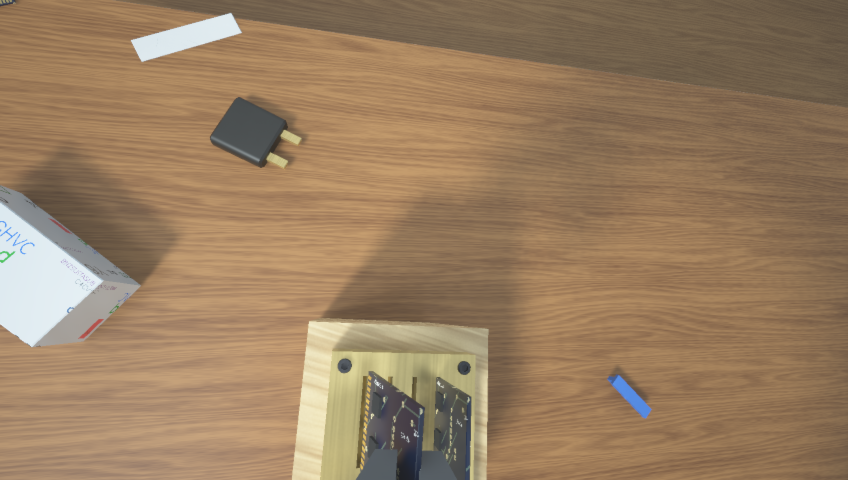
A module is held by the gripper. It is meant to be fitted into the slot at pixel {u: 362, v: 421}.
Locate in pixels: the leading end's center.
[366, 419]
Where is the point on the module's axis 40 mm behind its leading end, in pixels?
[409, 468]
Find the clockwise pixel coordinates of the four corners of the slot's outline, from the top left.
[363, 376], [367, 376], [361, 468], [356, 468]
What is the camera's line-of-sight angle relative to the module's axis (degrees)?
24.9°
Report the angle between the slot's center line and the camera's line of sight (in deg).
14.9°
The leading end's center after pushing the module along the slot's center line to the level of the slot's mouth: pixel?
[362, 408]
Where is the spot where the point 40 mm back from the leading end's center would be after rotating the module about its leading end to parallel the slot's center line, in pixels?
[378, 461]
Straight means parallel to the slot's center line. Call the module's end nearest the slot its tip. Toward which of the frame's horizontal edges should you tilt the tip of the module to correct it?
Toward the bottom edge
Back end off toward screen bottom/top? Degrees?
Toward screen bottom, 4.2°
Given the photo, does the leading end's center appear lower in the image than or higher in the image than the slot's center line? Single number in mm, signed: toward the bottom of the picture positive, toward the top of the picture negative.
-4.9
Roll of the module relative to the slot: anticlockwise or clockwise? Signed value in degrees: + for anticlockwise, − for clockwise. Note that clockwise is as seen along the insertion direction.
0.0
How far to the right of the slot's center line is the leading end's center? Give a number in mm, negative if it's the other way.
0.2
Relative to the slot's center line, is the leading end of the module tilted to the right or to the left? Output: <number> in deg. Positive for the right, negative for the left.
-12.1
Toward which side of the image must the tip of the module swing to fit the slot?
Right
